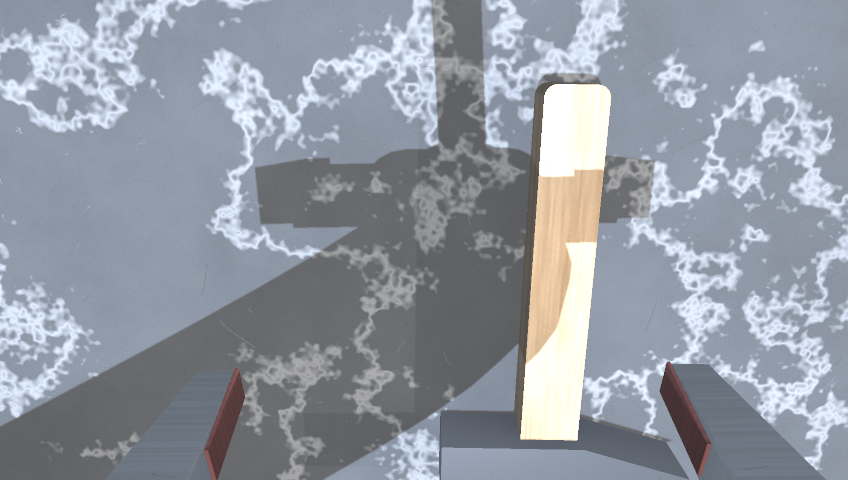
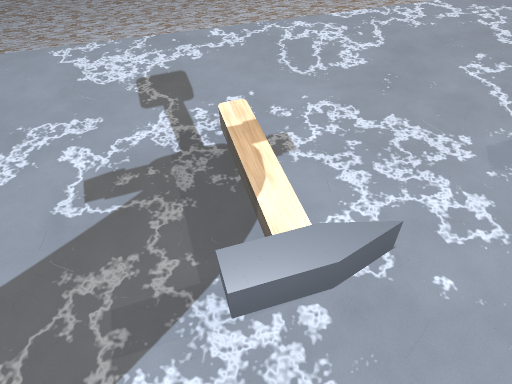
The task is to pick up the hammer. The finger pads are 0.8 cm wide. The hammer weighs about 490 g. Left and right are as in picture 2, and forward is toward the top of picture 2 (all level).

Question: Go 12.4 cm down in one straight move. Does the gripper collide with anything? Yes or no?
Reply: Yes
